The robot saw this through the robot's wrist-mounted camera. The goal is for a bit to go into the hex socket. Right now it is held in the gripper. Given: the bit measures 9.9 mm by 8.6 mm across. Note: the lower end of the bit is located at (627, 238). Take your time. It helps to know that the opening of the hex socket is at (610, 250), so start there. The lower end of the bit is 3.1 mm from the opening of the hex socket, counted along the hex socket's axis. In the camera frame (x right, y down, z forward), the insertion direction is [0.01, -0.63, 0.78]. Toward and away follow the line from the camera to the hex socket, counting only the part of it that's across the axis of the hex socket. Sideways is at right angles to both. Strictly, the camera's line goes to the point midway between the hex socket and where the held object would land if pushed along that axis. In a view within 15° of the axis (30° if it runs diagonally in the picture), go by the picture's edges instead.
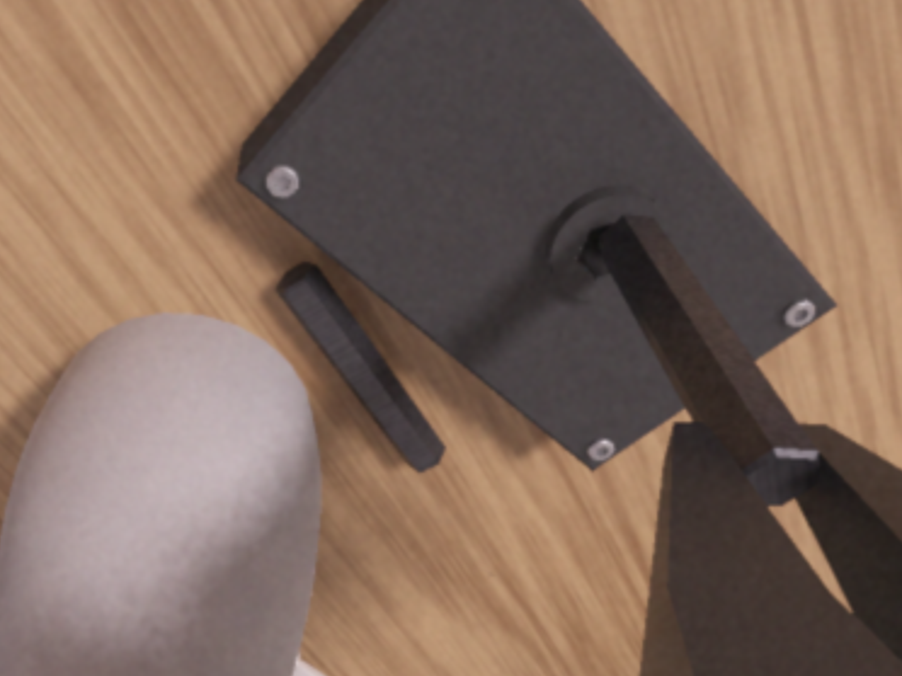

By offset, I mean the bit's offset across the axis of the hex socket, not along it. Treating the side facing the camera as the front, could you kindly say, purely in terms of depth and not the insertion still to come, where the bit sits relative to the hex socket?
In front of it
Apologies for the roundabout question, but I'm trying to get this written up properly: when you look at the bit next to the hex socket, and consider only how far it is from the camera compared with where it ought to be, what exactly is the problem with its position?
It's too close to the camera
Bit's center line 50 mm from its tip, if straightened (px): (759, 434)
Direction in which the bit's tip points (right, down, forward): [0.00, -0.66, 0.75]
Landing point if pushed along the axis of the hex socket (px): (621, 230)
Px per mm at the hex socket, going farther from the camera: 5.1
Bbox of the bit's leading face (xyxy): [601, 216, 652, 259]
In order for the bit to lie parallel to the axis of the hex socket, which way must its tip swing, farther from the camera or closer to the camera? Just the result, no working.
Farther
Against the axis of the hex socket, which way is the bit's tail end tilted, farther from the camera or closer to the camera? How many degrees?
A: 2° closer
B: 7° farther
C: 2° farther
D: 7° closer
C
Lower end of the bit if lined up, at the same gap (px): (615, 259)
